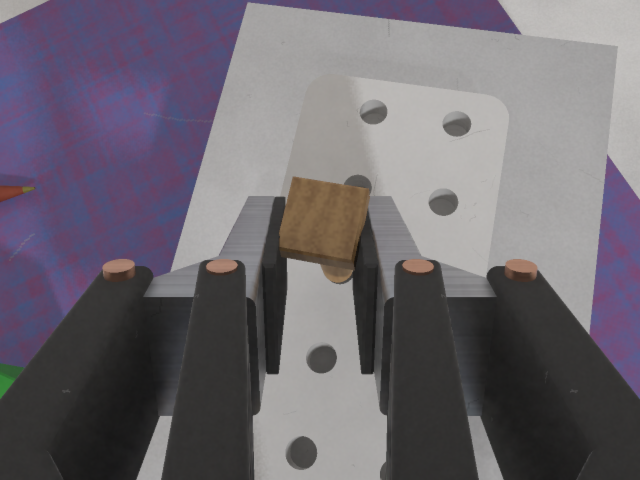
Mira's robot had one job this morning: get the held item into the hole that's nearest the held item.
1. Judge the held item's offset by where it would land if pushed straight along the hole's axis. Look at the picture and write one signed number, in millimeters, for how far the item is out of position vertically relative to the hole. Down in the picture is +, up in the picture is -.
+1.5 mm
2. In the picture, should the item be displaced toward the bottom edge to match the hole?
No
